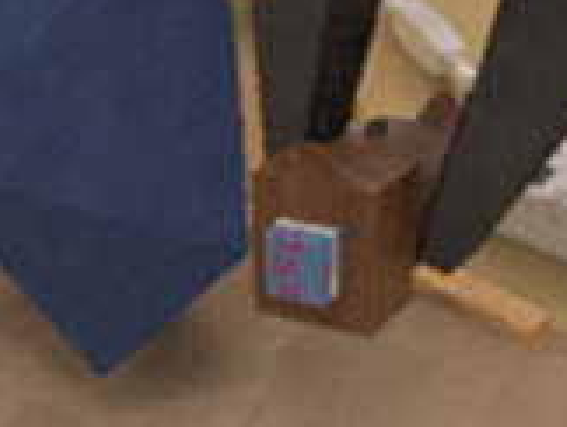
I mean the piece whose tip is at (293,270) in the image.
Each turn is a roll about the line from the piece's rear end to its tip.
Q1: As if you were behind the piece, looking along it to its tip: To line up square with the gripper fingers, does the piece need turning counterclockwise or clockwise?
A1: Counterclockwise
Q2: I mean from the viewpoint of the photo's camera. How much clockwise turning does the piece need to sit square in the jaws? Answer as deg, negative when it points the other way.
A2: +16
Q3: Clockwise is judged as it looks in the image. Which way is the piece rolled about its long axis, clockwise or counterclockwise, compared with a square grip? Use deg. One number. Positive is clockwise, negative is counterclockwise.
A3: -16
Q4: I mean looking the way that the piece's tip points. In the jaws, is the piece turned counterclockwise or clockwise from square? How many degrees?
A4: Clockwise, 16 deg
